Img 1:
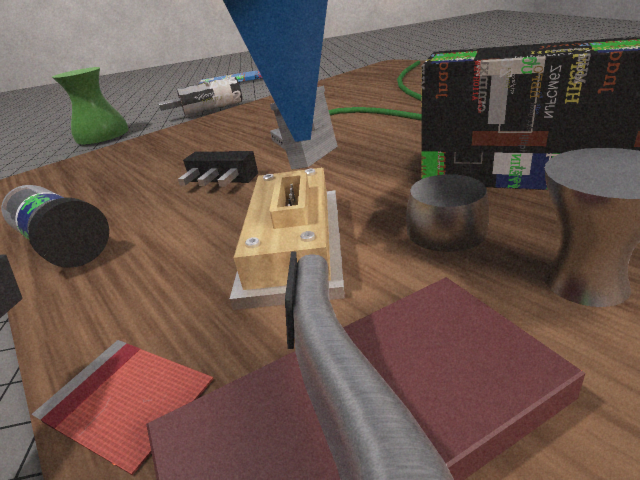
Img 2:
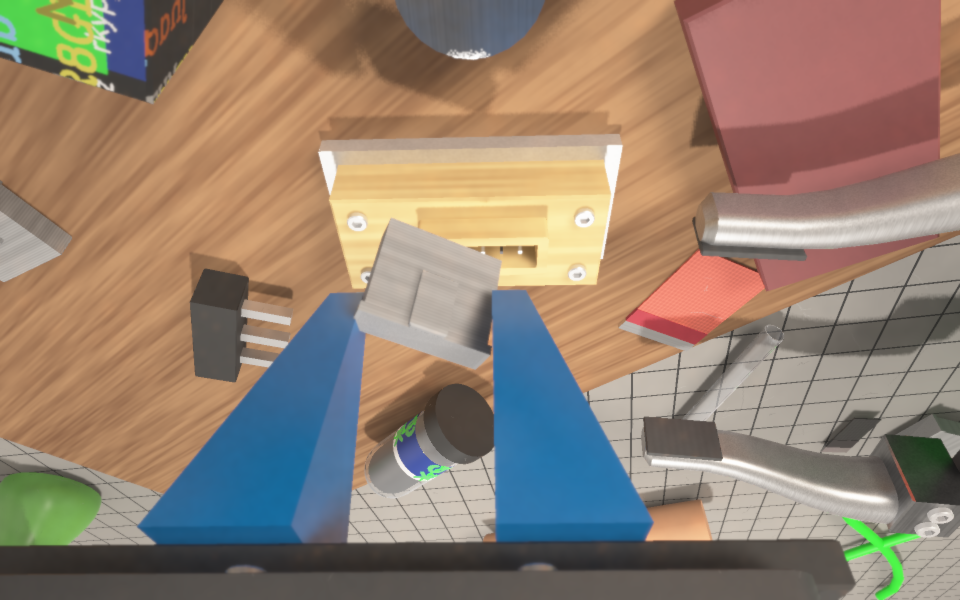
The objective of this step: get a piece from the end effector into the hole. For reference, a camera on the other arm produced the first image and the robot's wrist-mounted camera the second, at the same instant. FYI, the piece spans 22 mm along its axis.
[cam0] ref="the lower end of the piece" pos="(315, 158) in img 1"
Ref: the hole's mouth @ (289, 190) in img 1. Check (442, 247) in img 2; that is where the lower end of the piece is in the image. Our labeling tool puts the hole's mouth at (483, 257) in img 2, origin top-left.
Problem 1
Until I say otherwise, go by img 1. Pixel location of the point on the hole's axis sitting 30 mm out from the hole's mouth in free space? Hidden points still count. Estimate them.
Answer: (273, 104)

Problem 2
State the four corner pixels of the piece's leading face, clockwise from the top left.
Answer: (291, 170), (322, 149), (337, 147), (308, 167)

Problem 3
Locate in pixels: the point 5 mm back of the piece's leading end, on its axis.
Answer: (312, 144)

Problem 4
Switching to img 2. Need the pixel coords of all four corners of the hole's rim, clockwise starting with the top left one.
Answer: (427, 247), (538, 245), (536, 267), (430, 269)

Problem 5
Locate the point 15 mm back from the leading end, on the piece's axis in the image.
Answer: (427, 308)

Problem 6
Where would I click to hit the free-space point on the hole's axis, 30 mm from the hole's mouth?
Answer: (483, 366)

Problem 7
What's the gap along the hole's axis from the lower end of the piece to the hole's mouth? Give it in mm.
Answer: 7.5 mm

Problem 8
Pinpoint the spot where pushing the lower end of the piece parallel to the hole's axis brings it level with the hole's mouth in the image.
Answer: (443, 223)

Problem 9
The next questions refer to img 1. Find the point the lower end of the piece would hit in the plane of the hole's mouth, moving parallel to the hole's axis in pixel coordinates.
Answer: (318, 177)

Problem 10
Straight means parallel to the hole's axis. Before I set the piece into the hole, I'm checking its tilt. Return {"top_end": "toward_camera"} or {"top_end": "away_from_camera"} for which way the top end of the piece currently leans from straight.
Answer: {"top_end": "away_from_camera"}

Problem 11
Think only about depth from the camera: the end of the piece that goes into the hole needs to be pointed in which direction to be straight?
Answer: Away from the camera

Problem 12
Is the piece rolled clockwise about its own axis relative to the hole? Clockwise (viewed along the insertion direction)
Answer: yes

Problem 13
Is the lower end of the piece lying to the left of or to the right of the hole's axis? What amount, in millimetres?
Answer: 11.1 mm right

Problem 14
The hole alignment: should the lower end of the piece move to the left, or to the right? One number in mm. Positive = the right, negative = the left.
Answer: -11.1

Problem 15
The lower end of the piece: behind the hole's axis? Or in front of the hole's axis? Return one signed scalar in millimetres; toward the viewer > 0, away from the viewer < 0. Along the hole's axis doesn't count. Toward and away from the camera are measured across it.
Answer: -7.1

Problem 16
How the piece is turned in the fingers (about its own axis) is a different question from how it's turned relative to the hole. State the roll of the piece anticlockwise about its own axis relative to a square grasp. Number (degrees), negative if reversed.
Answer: -25
